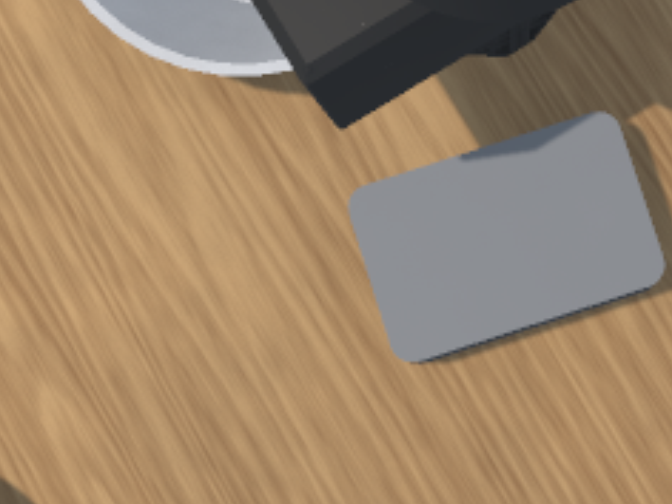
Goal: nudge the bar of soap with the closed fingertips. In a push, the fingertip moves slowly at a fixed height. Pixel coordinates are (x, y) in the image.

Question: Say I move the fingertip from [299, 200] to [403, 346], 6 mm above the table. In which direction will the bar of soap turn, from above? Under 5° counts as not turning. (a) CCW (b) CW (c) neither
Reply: a
